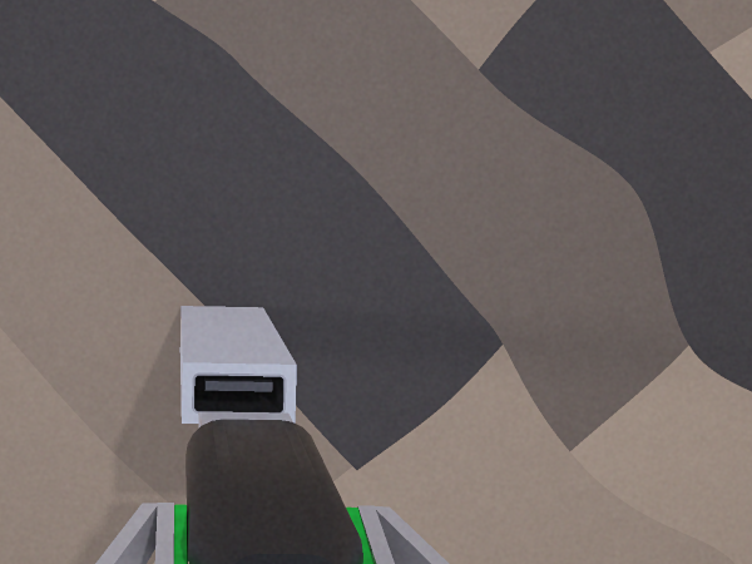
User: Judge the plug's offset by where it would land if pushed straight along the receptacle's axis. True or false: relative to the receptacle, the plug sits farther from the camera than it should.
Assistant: True

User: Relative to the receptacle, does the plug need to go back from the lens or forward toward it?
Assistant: Forward toward the lens, 2.0 mm.

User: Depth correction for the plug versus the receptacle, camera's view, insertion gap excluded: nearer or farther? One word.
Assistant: nearer
